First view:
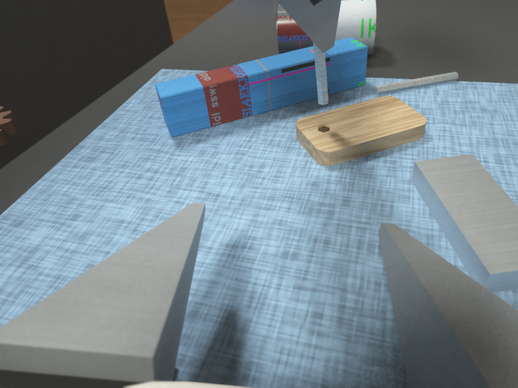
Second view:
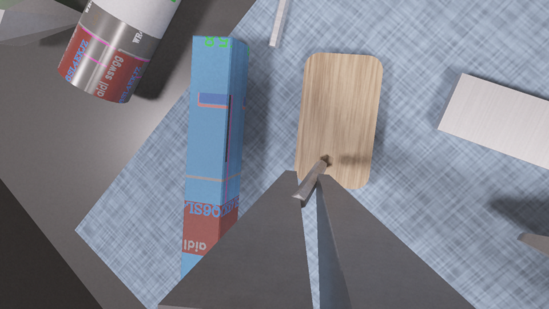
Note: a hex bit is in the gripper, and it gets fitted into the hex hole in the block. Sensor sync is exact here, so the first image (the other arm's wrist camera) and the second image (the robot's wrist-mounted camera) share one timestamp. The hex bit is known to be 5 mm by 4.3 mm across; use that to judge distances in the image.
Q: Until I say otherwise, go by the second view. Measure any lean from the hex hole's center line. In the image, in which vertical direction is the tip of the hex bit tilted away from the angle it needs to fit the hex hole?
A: Up
